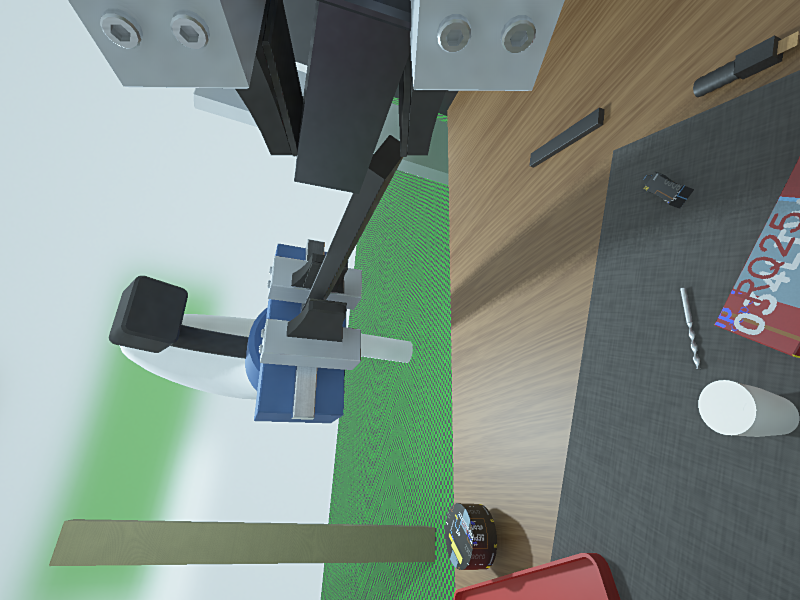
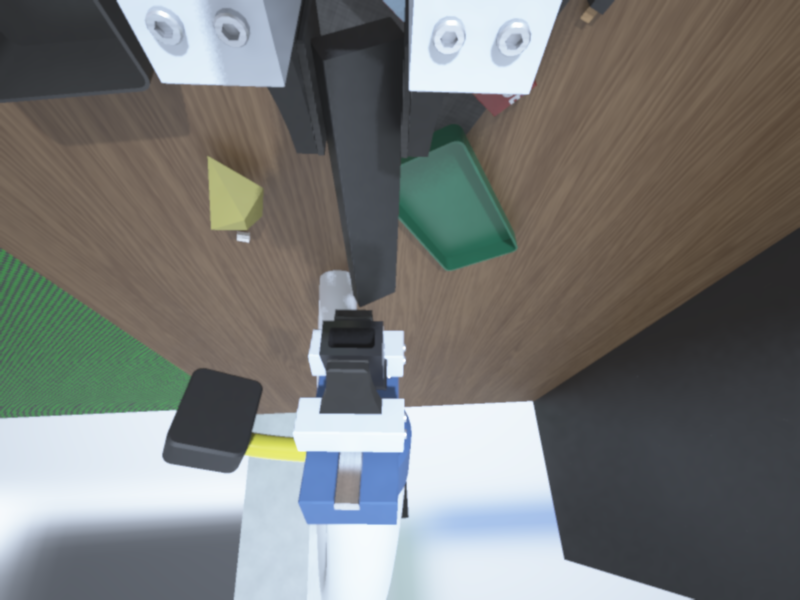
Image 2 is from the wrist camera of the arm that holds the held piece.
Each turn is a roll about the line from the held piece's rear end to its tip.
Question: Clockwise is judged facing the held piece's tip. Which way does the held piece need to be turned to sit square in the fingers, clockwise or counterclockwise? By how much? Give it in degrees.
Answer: Counterclockwise, 27.7°

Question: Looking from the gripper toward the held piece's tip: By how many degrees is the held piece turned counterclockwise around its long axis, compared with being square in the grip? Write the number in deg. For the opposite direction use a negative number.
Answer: 27.7
